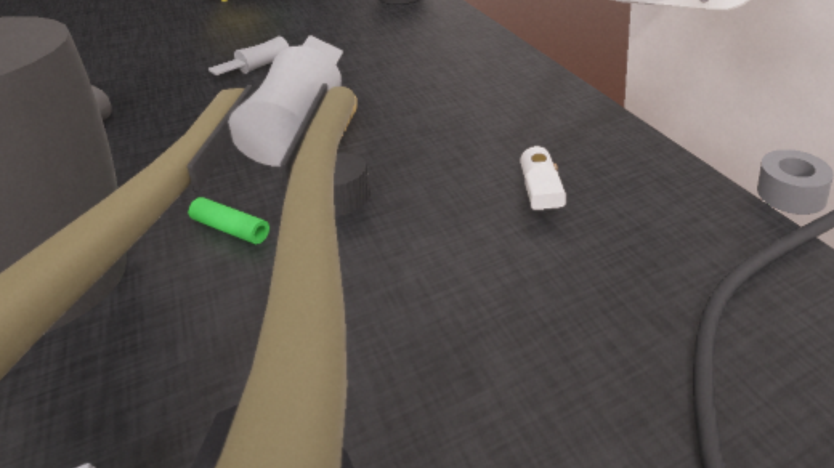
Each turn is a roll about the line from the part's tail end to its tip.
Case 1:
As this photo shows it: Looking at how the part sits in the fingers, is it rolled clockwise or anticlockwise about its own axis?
clockwise

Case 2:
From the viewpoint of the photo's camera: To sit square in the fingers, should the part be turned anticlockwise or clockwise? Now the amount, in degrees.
30 degrees anticlockwise

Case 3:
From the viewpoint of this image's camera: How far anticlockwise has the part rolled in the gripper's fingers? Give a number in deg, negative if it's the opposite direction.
-30

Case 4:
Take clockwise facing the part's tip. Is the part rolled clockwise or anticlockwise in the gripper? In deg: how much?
30 degrees anticlockwise
